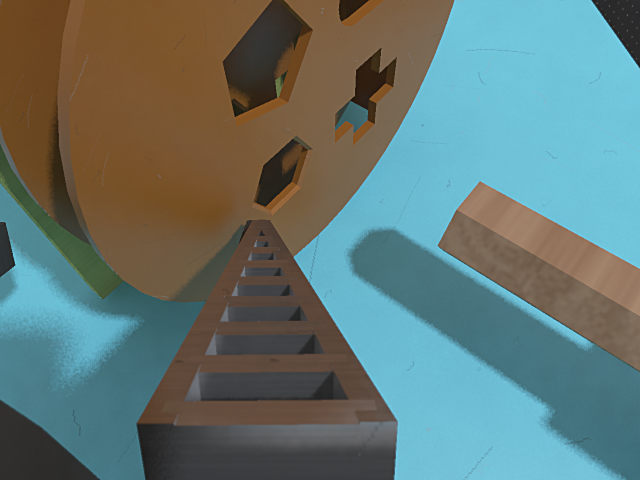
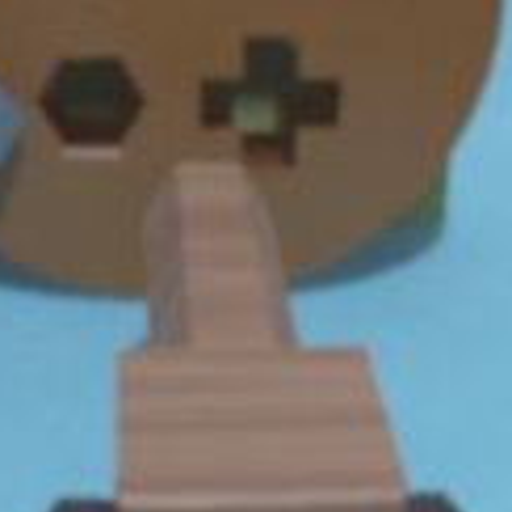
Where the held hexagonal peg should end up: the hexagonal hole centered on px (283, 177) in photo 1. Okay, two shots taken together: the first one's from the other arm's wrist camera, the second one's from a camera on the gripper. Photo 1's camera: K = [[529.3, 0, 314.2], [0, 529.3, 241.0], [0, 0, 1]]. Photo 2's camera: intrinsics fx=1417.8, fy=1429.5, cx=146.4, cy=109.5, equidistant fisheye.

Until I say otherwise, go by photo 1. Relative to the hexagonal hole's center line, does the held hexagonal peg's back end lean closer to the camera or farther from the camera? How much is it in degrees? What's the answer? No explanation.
0°
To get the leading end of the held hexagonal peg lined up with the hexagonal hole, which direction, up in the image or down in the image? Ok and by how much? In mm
down, 15.3 mm
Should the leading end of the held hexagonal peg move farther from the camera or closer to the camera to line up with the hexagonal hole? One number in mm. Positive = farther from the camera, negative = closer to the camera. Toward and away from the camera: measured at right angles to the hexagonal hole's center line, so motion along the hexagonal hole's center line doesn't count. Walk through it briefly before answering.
Photo 1: tip at [460, 217], hexagonal hole at [283, 177]
Photo 2: tip at [207, 214], hexagonal hole at [90, 106]
Let g be the gap along the axis, d the offset away from photo 1's camera, and s the offset downward in photo 1
s ≈ -15.3 mm
In photo 1 it looks 44.9 mm out along the axis: 0.89 g + 0.46 d + 0.03 s = 44.9
In photo 2 it looks 22.2 mm across the axis (right is positive): 0.6 d - 0.8 s = 22.2
Solving: g = 42.4 mm, d = 16.6 mm
So: -16.6
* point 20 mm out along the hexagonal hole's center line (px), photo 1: [342, 215]
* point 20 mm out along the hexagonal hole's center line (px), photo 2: [88, 141]
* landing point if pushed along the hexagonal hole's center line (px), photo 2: [196, 132]
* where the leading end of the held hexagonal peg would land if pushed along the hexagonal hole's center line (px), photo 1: [334, 143]
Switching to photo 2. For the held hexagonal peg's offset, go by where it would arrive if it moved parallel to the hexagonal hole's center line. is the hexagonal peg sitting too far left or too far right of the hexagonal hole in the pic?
too far right
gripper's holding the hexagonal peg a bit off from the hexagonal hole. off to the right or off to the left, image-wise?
to the right
